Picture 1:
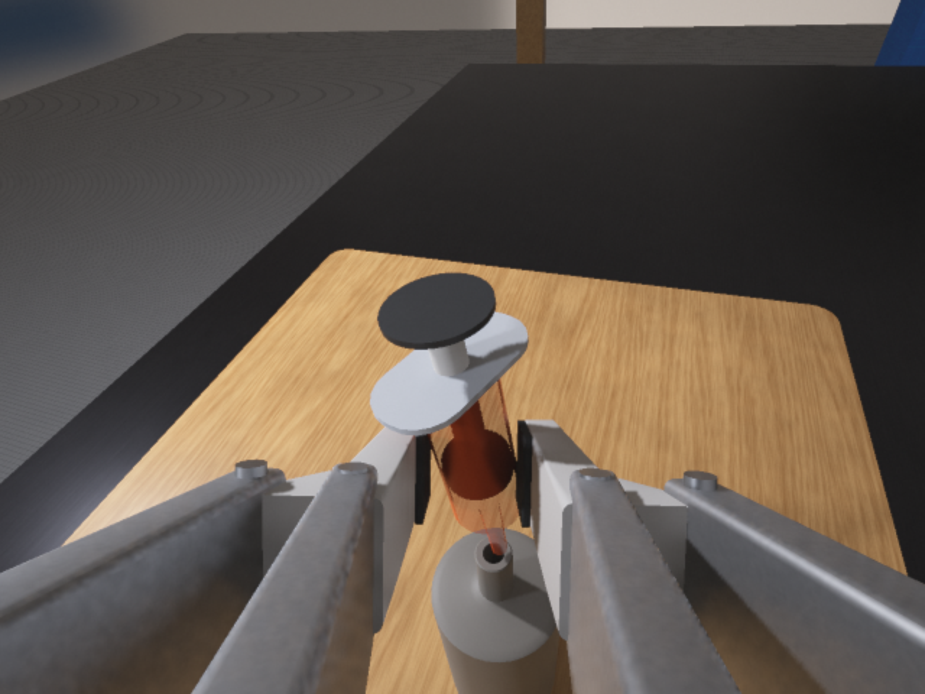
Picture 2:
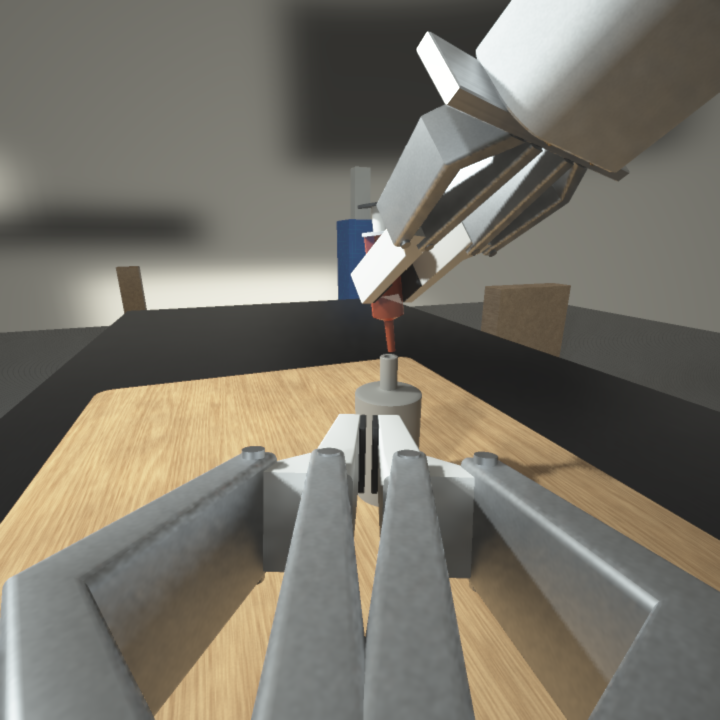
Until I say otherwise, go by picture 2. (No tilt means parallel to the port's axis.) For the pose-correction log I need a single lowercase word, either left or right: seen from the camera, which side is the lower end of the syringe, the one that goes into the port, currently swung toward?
right
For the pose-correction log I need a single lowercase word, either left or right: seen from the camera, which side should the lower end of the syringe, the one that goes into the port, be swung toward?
left
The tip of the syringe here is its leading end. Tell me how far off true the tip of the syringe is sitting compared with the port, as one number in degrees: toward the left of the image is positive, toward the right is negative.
-7°
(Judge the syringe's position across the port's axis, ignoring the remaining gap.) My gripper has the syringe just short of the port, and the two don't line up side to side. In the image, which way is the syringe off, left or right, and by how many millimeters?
Right, 1 mm
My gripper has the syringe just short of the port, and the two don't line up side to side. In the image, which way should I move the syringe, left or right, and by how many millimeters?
Left, 1 mm
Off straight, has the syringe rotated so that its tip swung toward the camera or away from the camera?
Away from the camera
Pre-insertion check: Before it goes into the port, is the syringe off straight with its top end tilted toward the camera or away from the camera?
Its top end is tilted 2° toward the camera.
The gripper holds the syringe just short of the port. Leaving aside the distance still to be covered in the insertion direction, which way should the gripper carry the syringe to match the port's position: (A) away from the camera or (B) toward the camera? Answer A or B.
B
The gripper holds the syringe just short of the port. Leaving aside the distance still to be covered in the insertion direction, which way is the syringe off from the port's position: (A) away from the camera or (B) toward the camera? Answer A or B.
A
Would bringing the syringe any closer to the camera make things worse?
No
